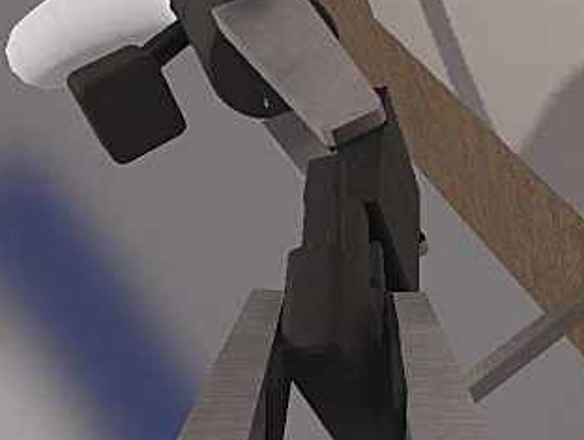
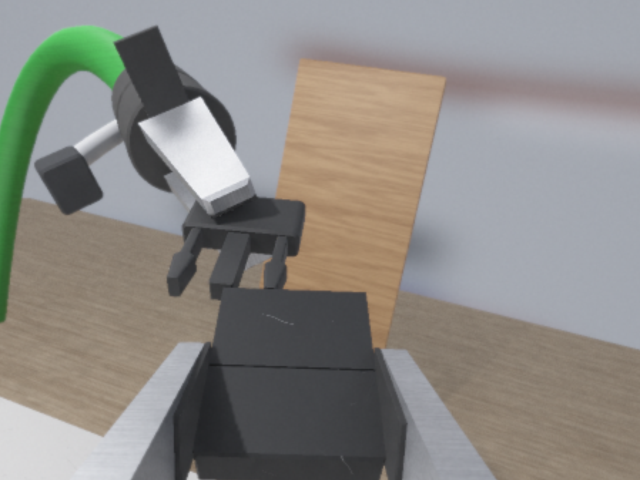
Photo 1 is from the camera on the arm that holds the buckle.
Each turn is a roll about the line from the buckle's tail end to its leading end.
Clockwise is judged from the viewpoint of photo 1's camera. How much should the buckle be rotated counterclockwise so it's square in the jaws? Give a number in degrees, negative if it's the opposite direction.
-19

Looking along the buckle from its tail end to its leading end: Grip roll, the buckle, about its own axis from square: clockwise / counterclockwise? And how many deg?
19° counterclockwise

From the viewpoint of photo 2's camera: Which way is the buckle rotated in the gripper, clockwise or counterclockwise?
clockwise

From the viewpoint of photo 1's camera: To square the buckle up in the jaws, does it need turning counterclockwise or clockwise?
clockwise

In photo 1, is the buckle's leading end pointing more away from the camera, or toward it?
away
